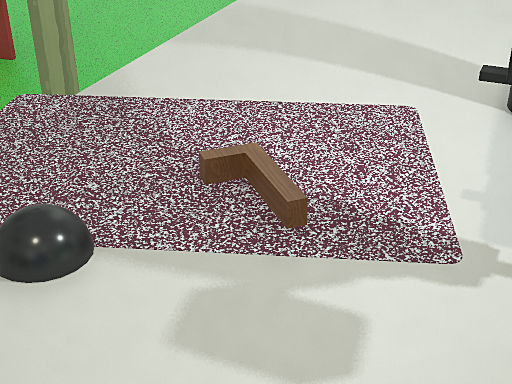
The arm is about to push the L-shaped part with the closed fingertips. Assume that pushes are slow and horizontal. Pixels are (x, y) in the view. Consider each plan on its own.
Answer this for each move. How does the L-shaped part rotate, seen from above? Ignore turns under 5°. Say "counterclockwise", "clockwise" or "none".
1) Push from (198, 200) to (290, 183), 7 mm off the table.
counterclockwise
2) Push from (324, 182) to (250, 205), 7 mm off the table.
clockwise
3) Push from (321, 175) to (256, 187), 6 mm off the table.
clockwise
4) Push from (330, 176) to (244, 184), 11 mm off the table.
clockwise
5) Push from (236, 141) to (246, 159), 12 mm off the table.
none
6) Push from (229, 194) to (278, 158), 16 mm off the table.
counterclockwise
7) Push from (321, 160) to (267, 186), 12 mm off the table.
clockwise
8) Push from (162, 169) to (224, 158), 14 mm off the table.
clockwise
